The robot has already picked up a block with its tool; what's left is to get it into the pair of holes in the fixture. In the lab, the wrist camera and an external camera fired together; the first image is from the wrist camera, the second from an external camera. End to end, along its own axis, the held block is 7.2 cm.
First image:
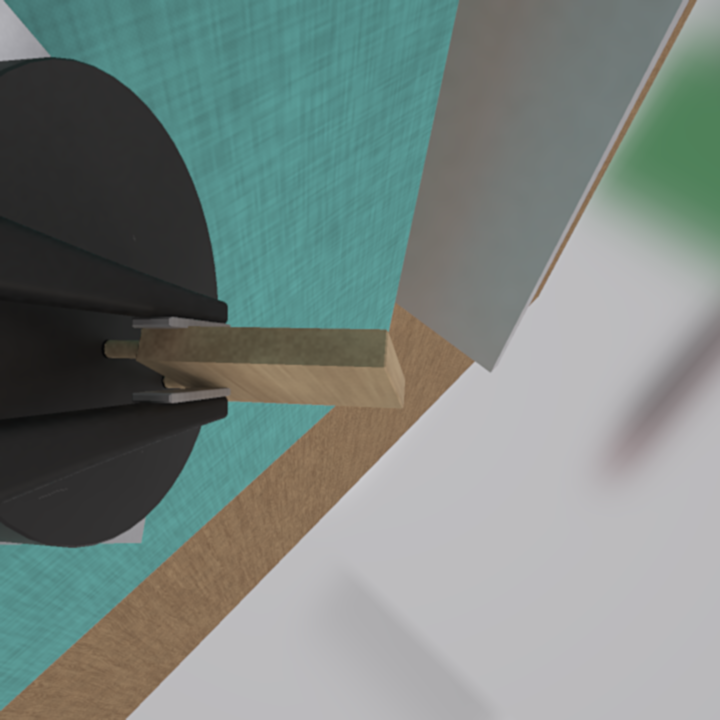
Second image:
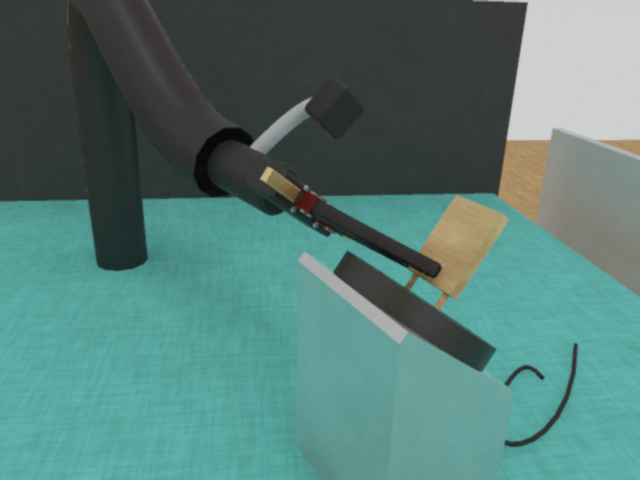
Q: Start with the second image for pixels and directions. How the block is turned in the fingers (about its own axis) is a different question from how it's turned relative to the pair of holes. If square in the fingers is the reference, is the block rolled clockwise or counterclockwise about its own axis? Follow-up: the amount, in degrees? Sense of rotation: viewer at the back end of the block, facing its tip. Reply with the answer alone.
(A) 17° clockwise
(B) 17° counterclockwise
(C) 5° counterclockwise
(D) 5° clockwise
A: A
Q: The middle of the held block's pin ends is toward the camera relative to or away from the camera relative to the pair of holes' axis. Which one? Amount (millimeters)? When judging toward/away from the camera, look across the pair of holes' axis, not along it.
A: 0.0 mm
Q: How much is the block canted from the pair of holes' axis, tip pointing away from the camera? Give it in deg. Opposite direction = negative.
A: 0
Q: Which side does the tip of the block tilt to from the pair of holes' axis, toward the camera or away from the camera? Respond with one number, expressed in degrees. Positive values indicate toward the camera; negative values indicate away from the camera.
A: 0
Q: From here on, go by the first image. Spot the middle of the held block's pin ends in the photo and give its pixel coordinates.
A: [139, 366]
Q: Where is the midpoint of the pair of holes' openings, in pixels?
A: [139, 366]
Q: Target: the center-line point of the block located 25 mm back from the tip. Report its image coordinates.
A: [223, 368]
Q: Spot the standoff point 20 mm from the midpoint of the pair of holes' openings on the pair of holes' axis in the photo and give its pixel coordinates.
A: [205, 367]
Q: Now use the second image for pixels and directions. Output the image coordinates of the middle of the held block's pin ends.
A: [421, 298]
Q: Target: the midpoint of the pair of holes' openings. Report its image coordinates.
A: [420, 298]
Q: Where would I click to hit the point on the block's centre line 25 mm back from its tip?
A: [441, 267]
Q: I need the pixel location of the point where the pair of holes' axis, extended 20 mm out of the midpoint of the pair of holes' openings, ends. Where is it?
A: [437, 273]
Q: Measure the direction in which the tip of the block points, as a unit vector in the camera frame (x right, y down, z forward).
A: [-0.54, 0.84, 0.03]
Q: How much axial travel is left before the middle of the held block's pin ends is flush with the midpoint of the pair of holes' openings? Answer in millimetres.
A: 0.2 mm
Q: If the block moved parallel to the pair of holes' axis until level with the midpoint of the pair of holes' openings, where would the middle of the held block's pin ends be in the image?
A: [421, 299]
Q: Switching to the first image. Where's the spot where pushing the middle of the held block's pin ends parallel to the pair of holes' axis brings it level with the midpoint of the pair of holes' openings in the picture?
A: [139, 366]
